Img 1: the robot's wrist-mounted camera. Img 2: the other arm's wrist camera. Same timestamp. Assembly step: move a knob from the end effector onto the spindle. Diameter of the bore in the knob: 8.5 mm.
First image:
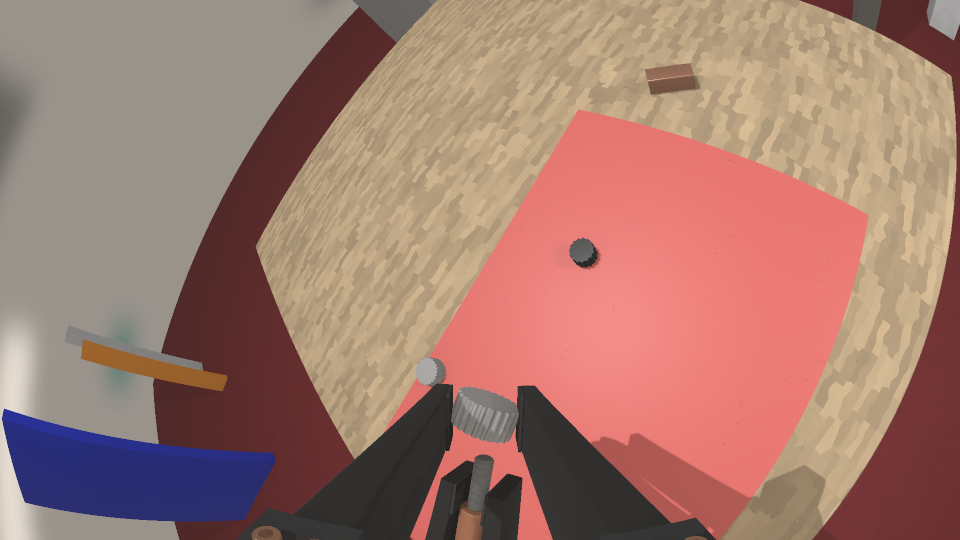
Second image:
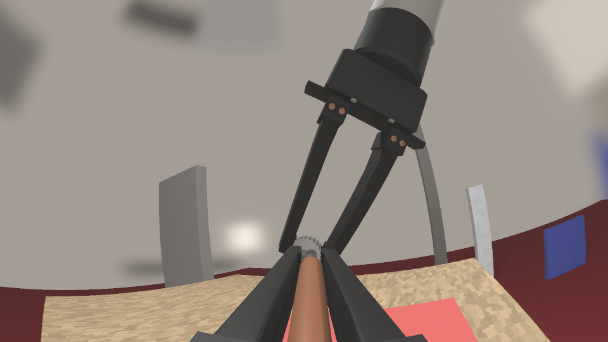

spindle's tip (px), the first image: [484, 457]
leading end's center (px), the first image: [479, 427]
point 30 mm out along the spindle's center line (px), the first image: [495, 390]
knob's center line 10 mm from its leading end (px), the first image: [488, 406]
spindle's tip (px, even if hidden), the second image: [311, 254]
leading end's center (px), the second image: [303, 254]
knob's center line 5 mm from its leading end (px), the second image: [304, 253]
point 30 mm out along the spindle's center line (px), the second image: [311, 243]
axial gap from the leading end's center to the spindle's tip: 11 mm
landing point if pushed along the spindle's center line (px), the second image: [303, 259]
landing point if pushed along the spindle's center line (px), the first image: [476, 450]
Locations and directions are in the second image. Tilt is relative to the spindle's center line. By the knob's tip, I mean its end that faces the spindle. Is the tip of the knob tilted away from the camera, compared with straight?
No
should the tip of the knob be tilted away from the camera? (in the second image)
yes
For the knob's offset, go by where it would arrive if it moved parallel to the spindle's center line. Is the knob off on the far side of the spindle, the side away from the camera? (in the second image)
Yes
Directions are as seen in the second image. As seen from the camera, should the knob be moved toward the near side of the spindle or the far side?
near
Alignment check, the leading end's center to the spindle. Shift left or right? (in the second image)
right
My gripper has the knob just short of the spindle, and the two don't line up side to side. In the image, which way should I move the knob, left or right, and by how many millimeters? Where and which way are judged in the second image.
Right, 6 mm
